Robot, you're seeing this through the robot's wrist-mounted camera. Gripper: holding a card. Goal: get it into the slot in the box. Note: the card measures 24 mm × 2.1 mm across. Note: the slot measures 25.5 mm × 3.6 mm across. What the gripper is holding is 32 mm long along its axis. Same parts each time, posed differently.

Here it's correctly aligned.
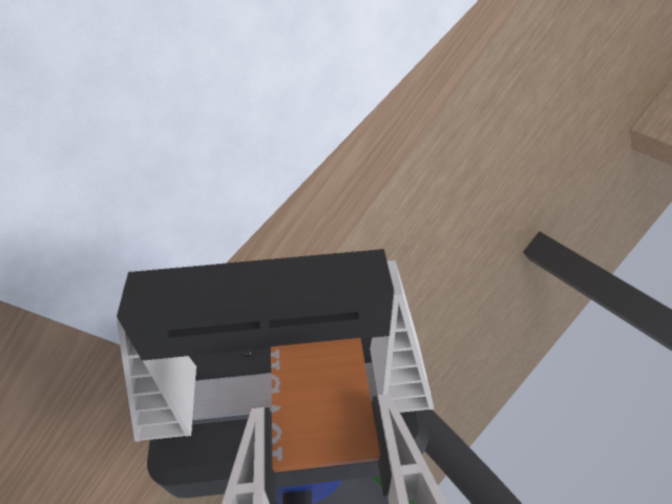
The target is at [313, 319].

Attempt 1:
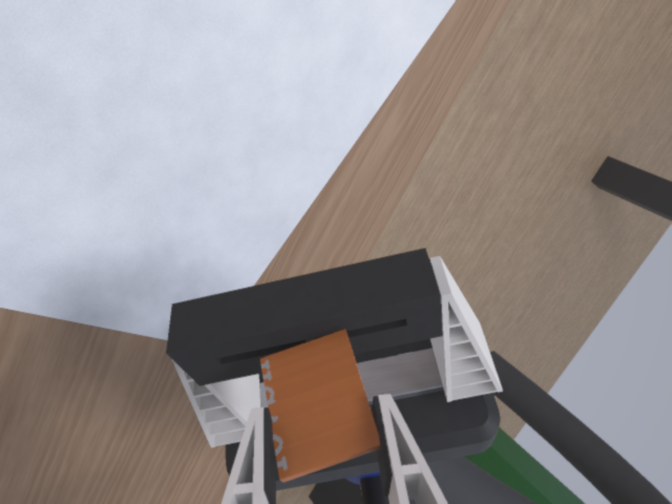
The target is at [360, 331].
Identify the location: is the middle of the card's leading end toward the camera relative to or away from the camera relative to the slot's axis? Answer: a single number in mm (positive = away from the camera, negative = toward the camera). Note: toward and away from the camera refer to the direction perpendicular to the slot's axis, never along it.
0.0
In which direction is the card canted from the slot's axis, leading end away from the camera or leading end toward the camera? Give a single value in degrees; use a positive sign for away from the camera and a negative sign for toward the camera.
2.7
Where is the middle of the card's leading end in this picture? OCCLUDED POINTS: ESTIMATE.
[303, 345]
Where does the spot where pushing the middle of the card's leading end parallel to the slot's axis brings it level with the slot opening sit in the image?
[303, 339]
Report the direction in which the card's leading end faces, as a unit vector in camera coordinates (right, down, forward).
[-0.24, -0.70, 0.67]
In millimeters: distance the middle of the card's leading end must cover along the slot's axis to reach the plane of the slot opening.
1.8 mm

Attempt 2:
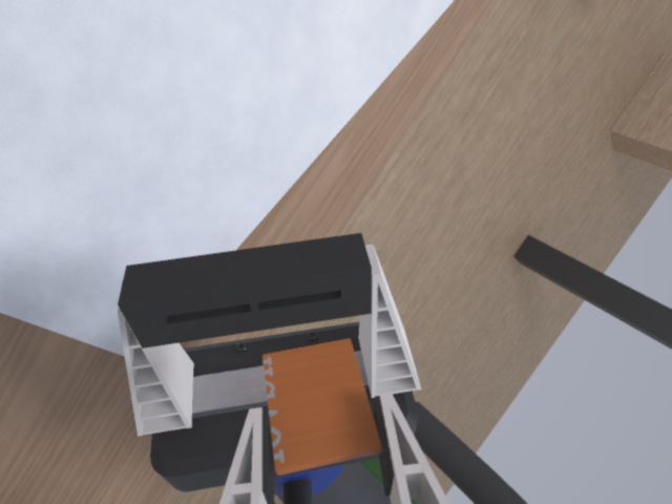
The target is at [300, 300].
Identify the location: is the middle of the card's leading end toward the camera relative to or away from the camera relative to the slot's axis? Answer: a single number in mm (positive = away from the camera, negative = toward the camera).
-3.0
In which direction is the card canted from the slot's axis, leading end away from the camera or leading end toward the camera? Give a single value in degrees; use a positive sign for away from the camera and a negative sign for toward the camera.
2.2
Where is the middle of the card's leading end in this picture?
[306, 348]
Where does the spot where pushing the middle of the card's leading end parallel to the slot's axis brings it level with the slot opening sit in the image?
[299, 293]
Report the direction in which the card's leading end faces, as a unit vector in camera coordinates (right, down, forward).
[-0.20, -0.65, 0.74]
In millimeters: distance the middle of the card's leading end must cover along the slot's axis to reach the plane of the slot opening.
20.0 mm

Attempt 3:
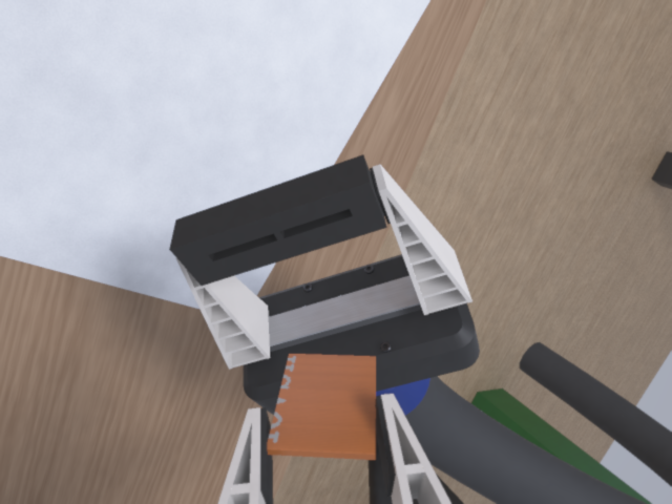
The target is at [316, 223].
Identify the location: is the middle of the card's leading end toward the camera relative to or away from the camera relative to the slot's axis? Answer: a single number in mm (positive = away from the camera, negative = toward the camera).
4.8
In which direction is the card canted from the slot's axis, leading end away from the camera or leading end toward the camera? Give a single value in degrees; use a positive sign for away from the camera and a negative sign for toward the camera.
17.3
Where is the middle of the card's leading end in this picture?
[332, 357]
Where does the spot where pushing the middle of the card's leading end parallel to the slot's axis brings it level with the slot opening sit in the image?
[320, 233]
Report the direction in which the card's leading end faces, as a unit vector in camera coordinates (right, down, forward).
[0.08, -0.48, 0.87]
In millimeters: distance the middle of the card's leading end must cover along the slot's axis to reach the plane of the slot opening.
50.4 mm

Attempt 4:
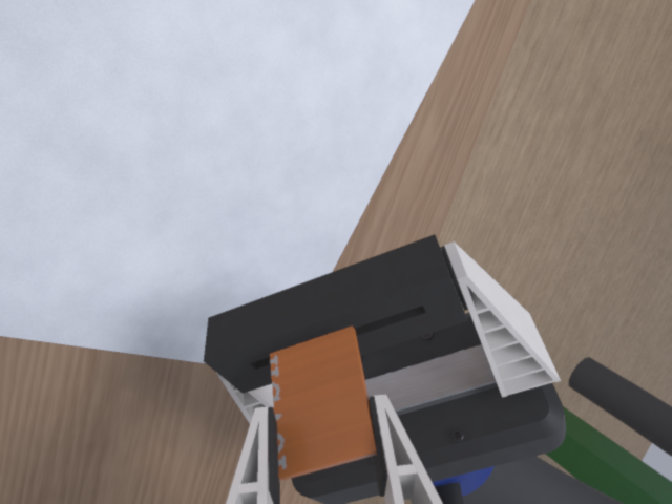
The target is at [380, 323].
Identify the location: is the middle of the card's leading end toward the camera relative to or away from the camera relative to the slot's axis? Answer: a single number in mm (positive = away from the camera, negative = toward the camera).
-2.9
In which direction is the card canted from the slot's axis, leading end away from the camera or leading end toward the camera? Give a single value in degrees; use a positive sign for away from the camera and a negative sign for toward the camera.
-6.2
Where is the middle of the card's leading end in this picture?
[311, 341]
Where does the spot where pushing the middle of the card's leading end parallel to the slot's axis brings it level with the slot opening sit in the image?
[310, 327]
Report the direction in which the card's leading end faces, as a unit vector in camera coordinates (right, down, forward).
[-0.14, -0.77, 0.62]
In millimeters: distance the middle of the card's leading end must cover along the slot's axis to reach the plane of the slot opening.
4.7 mm

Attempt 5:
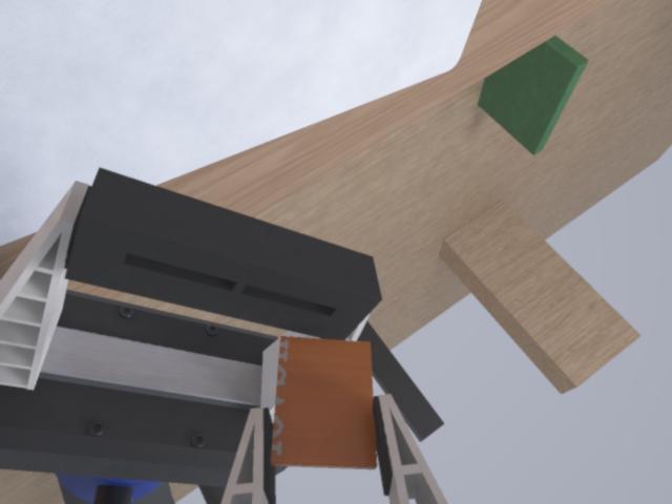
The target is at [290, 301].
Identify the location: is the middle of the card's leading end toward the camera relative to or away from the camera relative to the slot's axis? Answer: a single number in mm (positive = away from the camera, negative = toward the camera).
11.2
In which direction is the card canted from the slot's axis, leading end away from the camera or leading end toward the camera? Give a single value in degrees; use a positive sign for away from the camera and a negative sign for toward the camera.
-4.6
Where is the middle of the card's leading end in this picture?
[325, 340]
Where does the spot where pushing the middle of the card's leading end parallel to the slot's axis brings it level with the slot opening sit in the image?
[323, 324]
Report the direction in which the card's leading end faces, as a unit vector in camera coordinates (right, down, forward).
[0.00, -0.77, 0.64]
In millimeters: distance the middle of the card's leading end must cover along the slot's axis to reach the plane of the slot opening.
5.3 mm

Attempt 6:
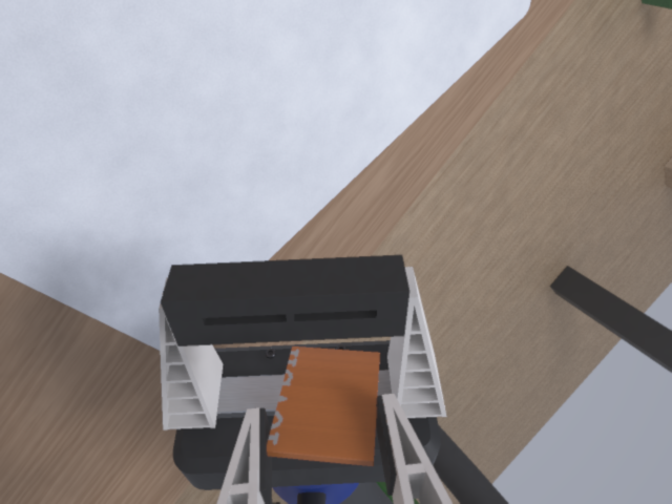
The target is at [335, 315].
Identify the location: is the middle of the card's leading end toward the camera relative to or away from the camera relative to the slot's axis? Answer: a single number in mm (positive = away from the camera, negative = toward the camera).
-5.2
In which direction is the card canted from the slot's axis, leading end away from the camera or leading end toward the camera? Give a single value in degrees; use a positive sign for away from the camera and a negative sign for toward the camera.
7.6
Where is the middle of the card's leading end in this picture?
[335, 351]
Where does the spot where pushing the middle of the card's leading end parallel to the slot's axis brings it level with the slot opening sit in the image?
[333, 304]
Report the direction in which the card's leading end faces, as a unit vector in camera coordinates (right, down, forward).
[0.12, -0.58, 0.81]
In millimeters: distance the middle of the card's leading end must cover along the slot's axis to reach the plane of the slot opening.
17.0 mm

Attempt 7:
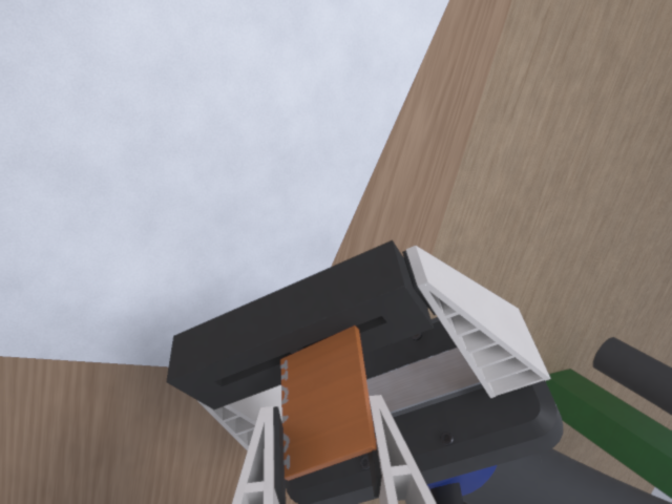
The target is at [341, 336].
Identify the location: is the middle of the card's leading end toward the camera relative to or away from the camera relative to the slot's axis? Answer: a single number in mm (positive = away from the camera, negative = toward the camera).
2.2
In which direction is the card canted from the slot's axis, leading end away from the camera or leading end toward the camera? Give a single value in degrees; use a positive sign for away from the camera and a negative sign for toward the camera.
0.6
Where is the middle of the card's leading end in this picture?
[318, 344]
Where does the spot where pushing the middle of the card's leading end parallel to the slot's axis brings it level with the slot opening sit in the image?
[318, 343]
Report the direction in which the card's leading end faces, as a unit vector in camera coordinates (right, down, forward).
[-0.09, -0.71, 0.70]
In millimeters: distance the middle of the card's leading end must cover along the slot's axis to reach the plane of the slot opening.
0.2 mm
